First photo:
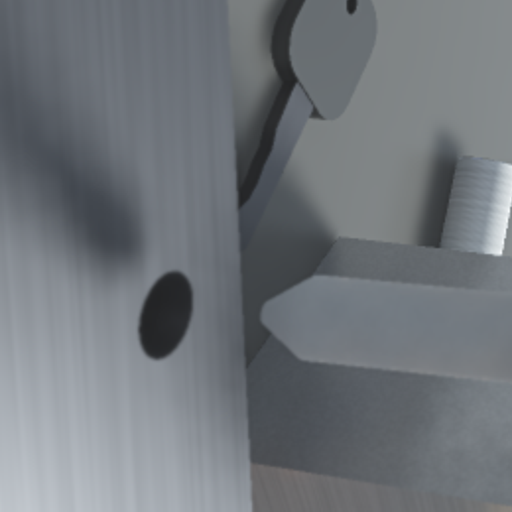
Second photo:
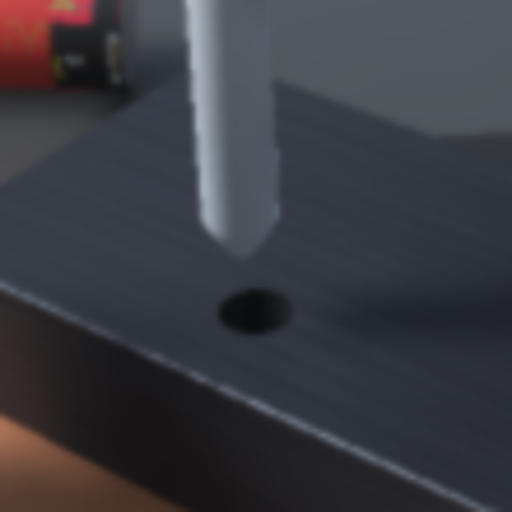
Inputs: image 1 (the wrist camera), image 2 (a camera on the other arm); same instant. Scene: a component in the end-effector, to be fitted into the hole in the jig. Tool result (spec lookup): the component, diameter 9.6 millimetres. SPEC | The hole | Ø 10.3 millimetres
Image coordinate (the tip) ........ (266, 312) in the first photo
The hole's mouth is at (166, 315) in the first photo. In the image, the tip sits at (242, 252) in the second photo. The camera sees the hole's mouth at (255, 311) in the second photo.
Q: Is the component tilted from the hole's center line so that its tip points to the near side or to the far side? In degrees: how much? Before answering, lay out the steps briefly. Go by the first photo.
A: Tip at (266, 312)
20 mm back along its center line: (424, 328)
If it were straight, that would be at (420, 333)
The difference has a component of 2.6 px to the far side
At about 3.68 px/mm, that's 2.6 / 3.68 = 0.7 mm
Its back end leans asin(0.7 / 20) = 2° that way, so its tip points to the near side
Answer: 2 degrees to the near side
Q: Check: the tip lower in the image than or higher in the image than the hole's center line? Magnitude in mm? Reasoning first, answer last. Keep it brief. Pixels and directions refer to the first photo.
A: Tip at (266, 312), hole at (166, 315)
Gap along the axis ≈ 11.6 mm
Pushed straight in, it lands at (181, 301)
Its miss has a component of 15.5 px toward the top of the picture
Scale that way ≈ 8.85 px/mm
Offset = 15.5 / 8.85 = 1.8 mm
Answer: 1.8 mm higher
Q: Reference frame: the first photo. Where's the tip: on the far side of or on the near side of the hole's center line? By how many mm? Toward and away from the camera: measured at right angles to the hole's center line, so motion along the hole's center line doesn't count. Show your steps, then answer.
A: The first photo: tip at (266, 312), hole at (166, 315)
The second photo: tip at (242, 252), hole at (255, 311)
Let g be the gap along the axis, d the offset away from the first photo's camera, and s the offset downward in the first photo
s ≈ -1.8 mm
In the first photo it looks 10.9 mm out along the axis: 0.83 g + 0.56 d = 10.9
In the second photo it looks -1.5 mm across the axis (right is positive): -0.92 d - 0.4 s = -1.5
Solving: g = 11.5 mm, d = 2.4 mm
Answer: 2.4 mm to the far side
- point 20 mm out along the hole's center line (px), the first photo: (317, 335)
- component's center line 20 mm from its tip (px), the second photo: (235, 123)
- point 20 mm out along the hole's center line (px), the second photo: (252, 186)
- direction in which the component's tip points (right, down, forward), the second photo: [-0.01, 0.82, 0.58]
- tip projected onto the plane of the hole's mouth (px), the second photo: (245, 323)
